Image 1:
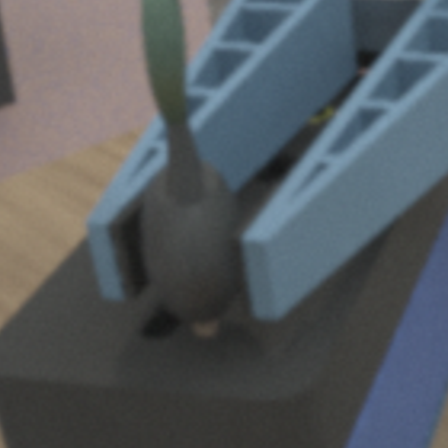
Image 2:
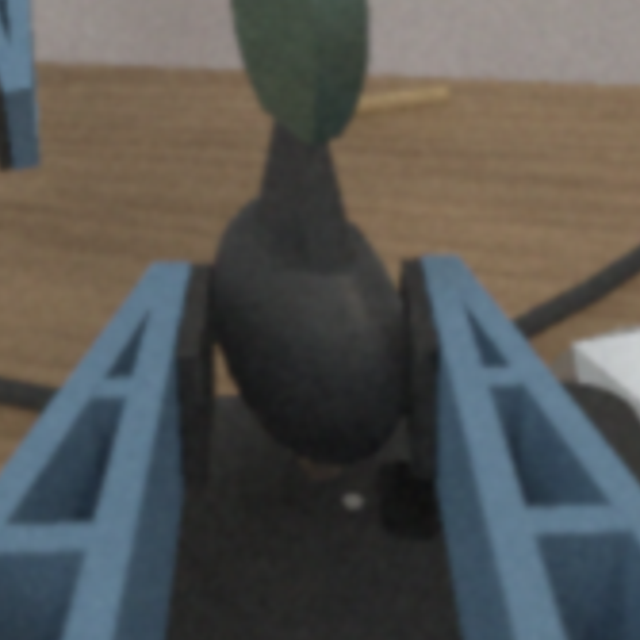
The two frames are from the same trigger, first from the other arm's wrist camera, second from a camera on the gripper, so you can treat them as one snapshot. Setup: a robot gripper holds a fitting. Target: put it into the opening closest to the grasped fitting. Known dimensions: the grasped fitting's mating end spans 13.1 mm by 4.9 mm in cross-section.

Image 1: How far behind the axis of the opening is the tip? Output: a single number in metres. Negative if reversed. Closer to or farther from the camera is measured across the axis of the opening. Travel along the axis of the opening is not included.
-0.0094
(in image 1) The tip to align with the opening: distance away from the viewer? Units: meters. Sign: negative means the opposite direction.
0.0094
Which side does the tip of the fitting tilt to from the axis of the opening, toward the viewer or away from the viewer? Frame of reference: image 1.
Toward
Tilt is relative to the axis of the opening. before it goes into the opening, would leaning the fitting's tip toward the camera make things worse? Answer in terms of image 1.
yes
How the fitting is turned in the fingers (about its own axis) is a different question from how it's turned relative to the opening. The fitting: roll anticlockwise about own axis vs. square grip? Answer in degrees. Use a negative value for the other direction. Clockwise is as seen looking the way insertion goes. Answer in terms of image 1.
26.7
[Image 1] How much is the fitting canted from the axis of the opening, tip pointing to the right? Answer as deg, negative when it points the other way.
-2.1
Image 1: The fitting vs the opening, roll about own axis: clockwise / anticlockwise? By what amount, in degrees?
Anticlockwise, 22.2 degrees
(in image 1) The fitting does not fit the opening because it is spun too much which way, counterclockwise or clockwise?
counterclockwise
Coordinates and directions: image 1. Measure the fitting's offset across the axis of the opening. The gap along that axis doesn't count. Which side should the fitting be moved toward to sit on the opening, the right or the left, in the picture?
left
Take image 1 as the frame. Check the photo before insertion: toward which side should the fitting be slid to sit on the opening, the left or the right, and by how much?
The left, 6.8 mm
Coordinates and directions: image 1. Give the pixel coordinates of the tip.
[206, 322]
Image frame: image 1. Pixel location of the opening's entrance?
[167, 317]
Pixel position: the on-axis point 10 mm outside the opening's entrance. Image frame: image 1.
[158, 272]
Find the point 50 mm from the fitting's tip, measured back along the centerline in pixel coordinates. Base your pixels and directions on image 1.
[167, 58]
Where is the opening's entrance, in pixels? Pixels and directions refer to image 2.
[407, 499]
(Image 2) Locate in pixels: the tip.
[310, 455]
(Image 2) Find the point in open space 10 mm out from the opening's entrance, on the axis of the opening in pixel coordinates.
[408, 420]
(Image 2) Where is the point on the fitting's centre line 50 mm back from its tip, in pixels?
[297, 38]
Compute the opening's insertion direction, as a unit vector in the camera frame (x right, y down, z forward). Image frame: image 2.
[0.00, 0.96, 0.30]
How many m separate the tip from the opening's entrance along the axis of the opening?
0.0032 m
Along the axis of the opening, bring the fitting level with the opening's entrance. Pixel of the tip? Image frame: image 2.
[310, 479]
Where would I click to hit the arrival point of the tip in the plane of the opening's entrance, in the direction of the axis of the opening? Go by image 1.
[208, 336]
